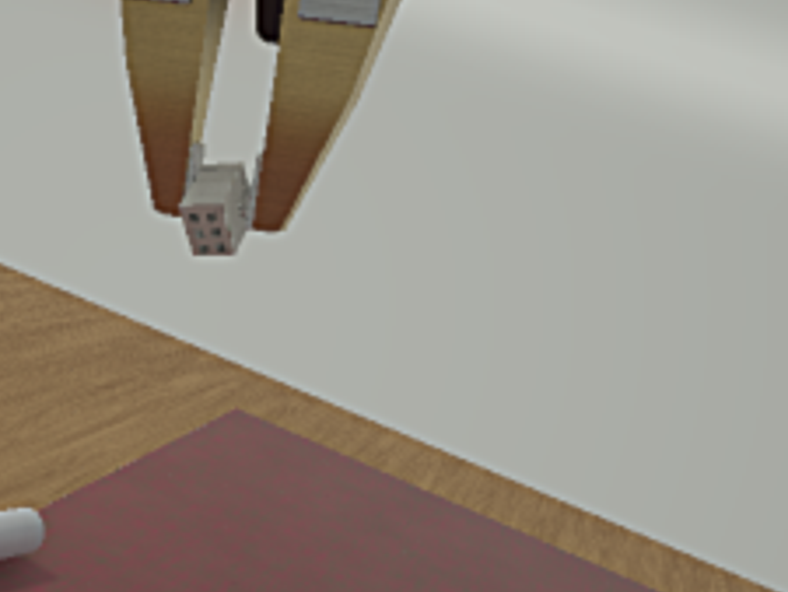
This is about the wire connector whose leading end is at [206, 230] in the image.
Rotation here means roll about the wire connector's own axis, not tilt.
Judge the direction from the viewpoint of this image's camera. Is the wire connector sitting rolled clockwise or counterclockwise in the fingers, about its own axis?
Counterclockwise
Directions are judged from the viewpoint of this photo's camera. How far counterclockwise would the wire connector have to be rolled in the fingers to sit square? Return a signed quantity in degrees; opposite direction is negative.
-16
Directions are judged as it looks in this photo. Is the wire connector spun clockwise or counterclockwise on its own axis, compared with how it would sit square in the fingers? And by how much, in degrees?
Counterclockwise, 16°
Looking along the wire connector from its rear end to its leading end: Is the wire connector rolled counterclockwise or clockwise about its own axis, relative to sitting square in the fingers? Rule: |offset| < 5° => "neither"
Clockwise
